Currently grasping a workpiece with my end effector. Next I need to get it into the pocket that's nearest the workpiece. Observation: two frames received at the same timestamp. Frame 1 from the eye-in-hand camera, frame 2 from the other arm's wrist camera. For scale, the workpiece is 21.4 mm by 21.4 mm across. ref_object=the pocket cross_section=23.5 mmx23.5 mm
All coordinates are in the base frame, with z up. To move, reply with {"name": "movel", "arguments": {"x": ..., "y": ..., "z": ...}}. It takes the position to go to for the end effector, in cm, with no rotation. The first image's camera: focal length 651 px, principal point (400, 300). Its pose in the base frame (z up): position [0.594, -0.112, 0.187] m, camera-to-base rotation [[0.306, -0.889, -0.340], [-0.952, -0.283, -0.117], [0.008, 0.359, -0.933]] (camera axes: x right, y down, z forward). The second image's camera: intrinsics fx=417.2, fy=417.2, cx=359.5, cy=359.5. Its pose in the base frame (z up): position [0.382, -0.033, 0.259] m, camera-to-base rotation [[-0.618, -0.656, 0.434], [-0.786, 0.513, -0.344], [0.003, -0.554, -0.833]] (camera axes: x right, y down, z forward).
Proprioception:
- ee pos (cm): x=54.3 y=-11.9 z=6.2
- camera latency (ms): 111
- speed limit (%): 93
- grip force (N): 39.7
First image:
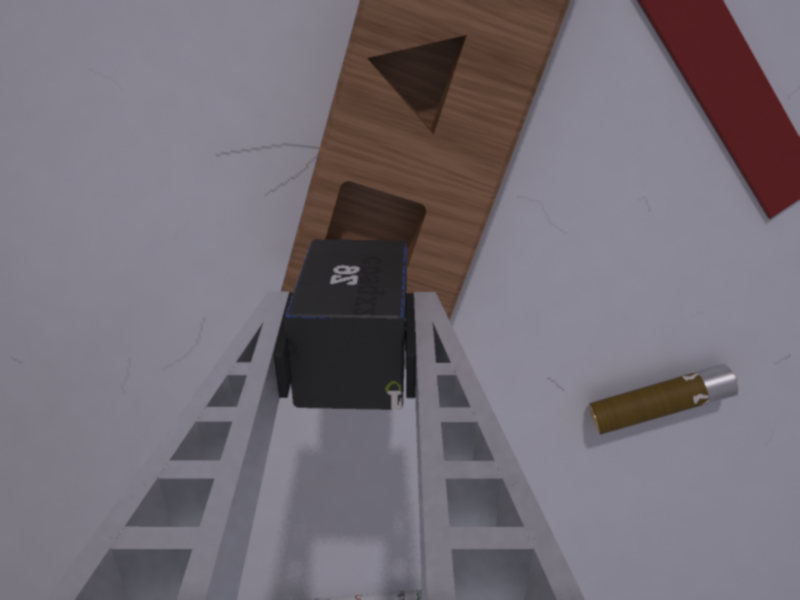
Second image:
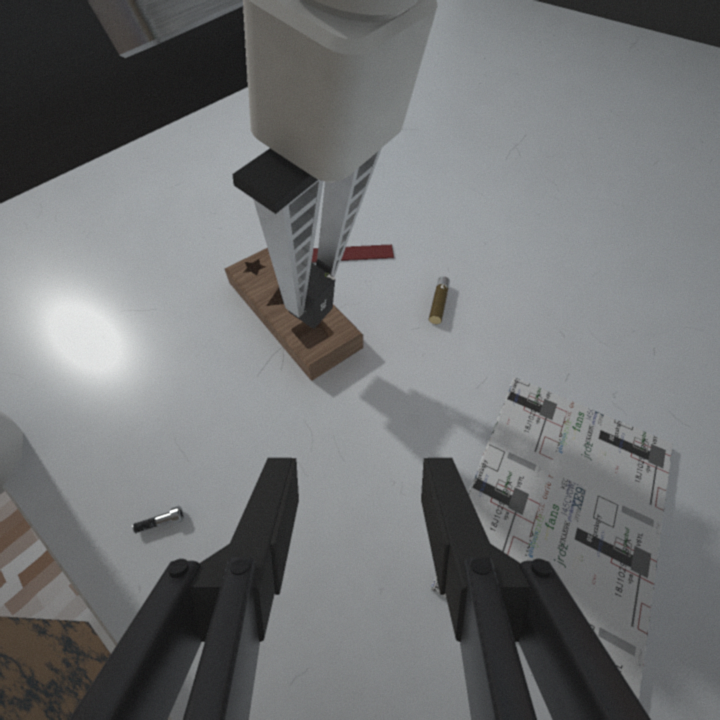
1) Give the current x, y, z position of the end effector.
x=54.3 y=-11.9 z=6.2
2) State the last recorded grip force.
39.7 N
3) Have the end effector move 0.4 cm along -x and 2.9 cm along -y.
{"name": "movel", "arguments": {"x": 53.9, "y": -14.8, "z": 6.2}}
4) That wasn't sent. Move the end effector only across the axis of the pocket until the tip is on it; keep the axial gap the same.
{"name": "movel", "arguments": {"x": 54.7, "y": -12.0, "z": 6.2}}
